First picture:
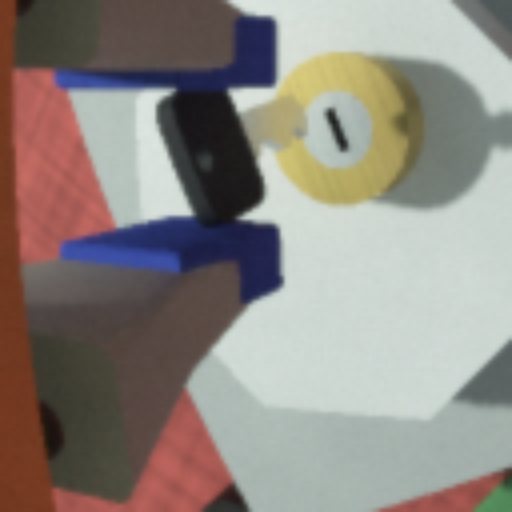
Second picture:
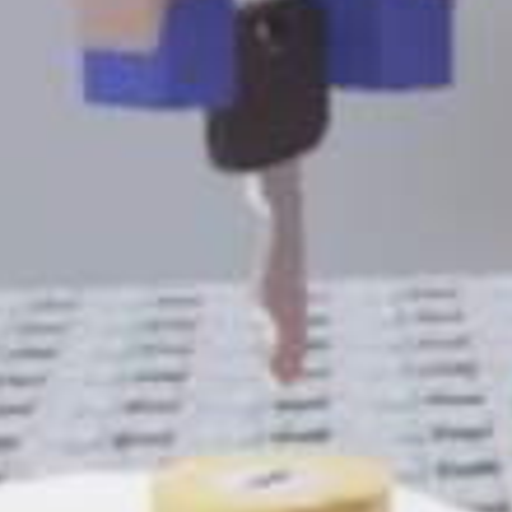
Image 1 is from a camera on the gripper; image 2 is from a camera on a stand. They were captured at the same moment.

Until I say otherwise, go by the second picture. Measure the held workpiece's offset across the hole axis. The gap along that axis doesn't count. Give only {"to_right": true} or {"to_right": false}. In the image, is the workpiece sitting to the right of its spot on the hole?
{"to_right": true}
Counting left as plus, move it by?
1.5 mm
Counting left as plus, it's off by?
-1.5 mm
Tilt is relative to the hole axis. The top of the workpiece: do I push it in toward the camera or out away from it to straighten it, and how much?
Out away from the camera, 6 degrees
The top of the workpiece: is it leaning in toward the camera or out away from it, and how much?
In toward the camera, 6 degrees
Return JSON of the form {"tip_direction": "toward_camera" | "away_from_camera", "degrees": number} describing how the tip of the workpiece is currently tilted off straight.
{"tip_direction": "away_from_camera", "degrees": 6}
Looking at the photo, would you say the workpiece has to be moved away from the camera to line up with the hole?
No
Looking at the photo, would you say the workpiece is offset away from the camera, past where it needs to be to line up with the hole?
Yes
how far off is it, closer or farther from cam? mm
farther, 3.8 mm
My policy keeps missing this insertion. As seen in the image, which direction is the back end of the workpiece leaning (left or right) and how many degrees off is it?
Left, 2 degrees
